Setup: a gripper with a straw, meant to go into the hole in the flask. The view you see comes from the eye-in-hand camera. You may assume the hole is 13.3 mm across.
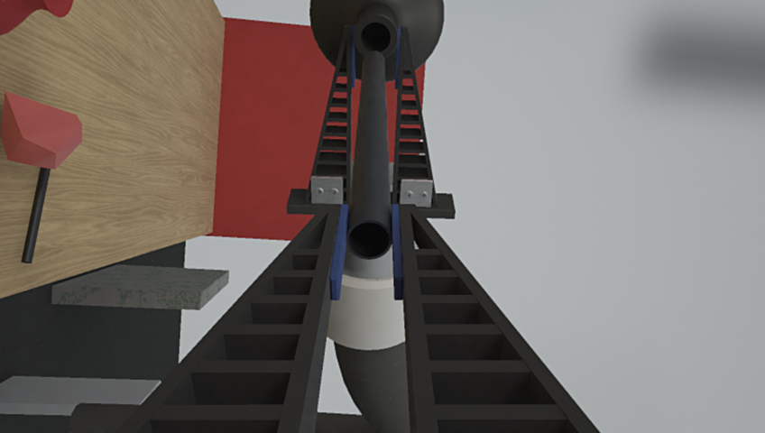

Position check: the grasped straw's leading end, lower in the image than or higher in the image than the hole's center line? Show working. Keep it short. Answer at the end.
Tip at (373, 61), hole at (375, 37)
Gap along the axis ≈ 24.6 mm
Pushed straight in, it lands at (374, 47)
Its miss has a component of 9.6 px toward the bottom of the picture
Scale that way ≈ 2.28 px/mm
Offset = 9.6 / 2.28 = 4.2 mm
So: Lower
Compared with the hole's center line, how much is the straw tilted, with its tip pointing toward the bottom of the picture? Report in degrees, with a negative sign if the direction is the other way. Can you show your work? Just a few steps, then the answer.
Tip at (373, 61)
50 mm back along its center line: (372, 97)
If it were straight, that would be at (371, 100)
The difference has a component of 3.4 px toward the top of the picture
At about 2.9 px/mm, that's 3.4 / 2.9 = 1.2 mm
Its rear end leans asin(1.2 / 50) = 1° that way, so its tip points toward the bottom of the picture
So: 1
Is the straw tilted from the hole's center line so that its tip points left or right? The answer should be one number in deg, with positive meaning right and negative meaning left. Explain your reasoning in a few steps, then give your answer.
Tip at (373, 61)
50 mm back along its center line: (372, 97)
If it were straight, that would be at (371, 100)
The difference has a component of 1.5 px right
At about 2.99 px/mm, that's 1.5 / 2.99 = 0.5 mm
Its rear end leans asin(0.5 / 50) = 1° that way, so its tip points left
So: -1
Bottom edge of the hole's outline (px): (375, 52)
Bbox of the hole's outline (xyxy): [360, 22, 390, 52]
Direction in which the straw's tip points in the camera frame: [-0.01, -0.47, 0.88]
